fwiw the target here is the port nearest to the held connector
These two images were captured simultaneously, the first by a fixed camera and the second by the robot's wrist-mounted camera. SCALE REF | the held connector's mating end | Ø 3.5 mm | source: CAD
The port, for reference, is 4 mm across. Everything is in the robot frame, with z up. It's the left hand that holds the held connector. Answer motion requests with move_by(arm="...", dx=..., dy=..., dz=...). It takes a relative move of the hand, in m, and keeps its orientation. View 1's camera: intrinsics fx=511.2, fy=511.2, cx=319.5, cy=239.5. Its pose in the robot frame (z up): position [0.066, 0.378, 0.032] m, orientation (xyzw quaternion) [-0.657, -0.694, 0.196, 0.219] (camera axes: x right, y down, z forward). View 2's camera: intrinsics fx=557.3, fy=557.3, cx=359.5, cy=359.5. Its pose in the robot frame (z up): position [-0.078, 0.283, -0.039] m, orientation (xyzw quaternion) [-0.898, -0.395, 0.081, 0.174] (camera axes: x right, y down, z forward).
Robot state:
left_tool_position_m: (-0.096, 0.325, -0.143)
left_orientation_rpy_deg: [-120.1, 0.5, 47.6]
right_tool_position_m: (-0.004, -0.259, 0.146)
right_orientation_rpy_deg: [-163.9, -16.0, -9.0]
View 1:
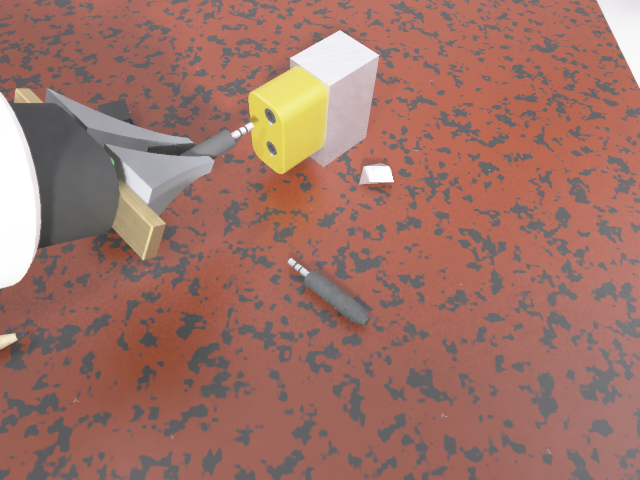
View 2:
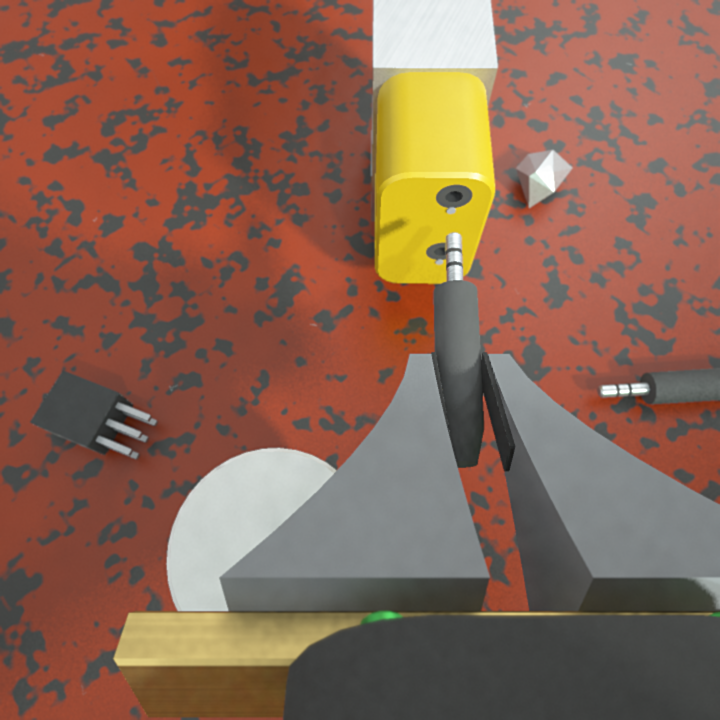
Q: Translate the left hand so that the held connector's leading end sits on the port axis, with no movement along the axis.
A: move_by(arm="left", dx=0.000, dy=0.001, dz=0.000)
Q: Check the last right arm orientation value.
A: [-163.9, -16.0, -9.0]
